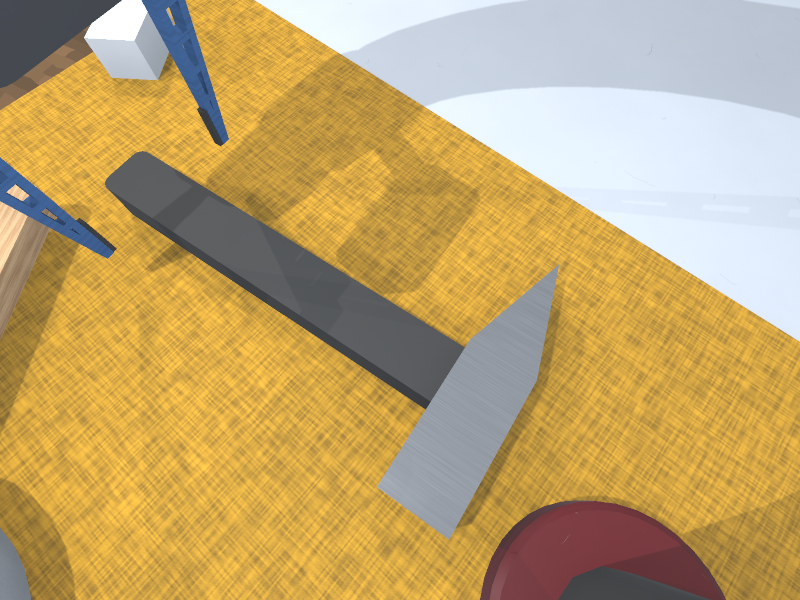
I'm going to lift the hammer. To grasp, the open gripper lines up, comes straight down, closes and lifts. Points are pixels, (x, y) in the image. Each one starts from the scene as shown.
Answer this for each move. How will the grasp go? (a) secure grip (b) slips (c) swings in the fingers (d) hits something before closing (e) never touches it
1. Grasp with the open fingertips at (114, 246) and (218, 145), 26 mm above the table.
e
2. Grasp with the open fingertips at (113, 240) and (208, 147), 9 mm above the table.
c
